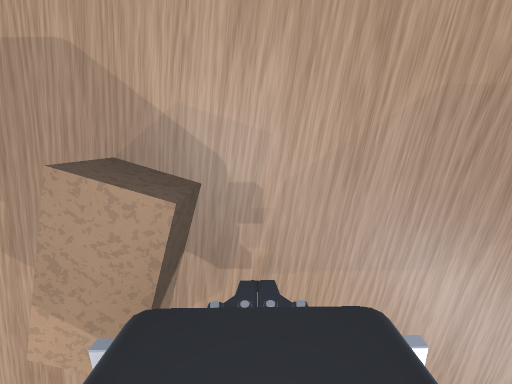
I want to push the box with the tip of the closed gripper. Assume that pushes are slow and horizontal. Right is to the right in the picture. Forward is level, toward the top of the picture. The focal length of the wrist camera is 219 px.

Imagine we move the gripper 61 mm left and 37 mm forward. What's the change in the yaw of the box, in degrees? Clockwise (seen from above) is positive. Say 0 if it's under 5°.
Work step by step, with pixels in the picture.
The push goes from (257, 288) to (151, 231).
In the picture, it goes mostly left.
The center of mass is at (122, 262). Projected to the push's height, it's at (131, 255).
The push's line passes above the center of mass.
Pushing left, above the center of mass, turns it counterclockwise.
Answer: -32

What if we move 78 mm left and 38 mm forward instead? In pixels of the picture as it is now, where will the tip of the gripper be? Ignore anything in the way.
(120, 230)

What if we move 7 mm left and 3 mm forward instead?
(246, 283)
